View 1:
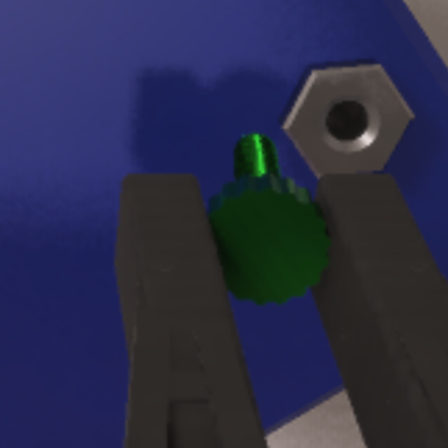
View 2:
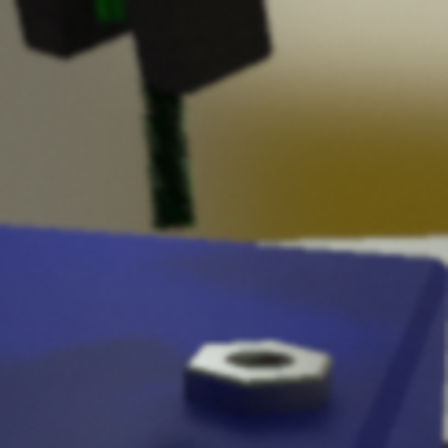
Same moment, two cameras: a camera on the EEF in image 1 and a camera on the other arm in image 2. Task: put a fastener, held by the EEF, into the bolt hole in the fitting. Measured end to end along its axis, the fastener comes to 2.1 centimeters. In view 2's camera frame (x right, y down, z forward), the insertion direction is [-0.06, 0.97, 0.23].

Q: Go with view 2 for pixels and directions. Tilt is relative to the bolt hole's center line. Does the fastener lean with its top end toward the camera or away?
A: away
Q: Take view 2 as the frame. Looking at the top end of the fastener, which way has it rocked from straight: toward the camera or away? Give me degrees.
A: Away from the camera, 3°
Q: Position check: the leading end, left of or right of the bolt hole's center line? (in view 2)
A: Left
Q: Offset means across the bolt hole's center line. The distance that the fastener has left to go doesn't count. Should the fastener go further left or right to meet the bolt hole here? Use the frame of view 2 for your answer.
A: right
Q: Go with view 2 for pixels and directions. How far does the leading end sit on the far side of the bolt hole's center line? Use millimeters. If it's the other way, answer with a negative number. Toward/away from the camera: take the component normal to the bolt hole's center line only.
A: 8
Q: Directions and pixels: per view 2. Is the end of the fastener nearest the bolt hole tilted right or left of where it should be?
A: right
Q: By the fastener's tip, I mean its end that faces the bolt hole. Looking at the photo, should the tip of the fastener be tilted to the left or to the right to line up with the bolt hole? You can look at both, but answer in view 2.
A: To the left.
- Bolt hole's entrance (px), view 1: [349, 123]
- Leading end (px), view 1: [255, 152]
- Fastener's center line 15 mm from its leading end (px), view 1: [261, 218]
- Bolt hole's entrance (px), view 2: [260, 359]
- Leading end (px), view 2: [174, 227]
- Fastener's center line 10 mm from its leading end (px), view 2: [163, 108]
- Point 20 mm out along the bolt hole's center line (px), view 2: [268, 116]
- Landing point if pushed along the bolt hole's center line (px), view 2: [172, 333]
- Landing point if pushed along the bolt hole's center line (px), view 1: [239, 124]
